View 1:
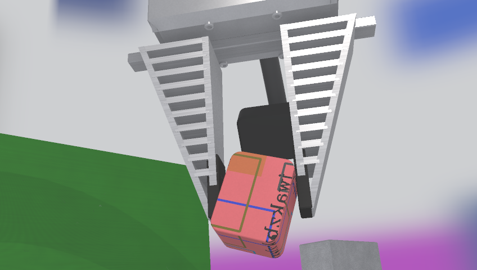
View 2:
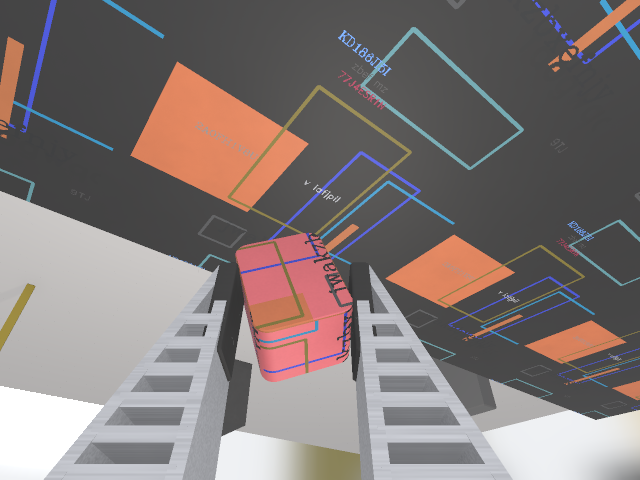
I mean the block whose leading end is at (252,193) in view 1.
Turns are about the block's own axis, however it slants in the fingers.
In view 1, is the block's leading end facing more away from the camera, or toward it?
toward

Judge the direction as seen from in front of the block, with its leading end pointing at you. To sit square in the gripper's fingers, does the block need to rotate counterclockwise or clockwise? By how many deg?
counterclockwise, 18°

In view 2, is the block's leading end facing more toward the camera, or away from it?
away
